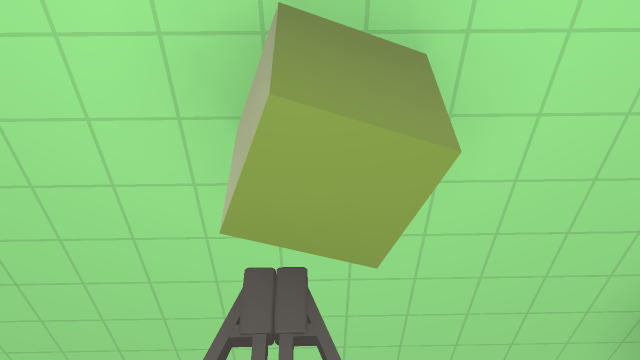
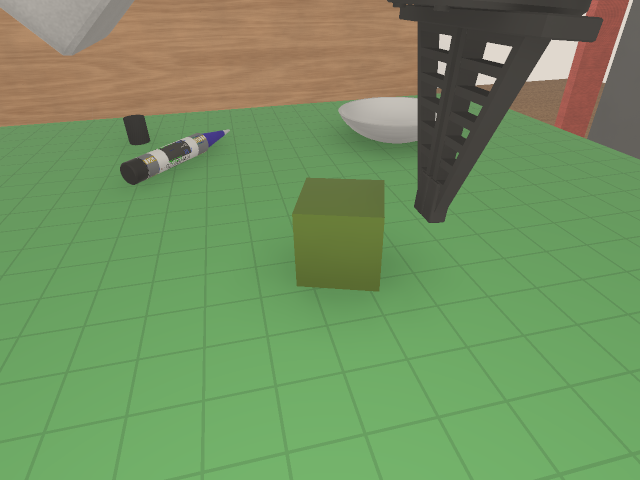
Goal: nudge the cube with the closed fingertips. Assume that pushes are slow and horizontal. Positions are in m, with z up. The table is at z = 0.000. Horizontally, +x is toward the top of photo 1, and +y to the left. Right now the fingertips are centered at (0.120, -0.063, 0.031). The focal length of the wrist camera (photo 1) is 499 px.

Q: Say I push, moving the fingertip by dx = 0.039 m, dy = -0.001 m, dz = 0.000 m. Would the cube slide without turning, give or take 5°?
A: No

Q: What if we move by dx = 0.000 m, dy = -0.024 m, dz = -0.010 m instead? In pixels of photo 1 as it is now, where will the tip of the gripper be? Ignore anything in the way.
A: (362, 246)
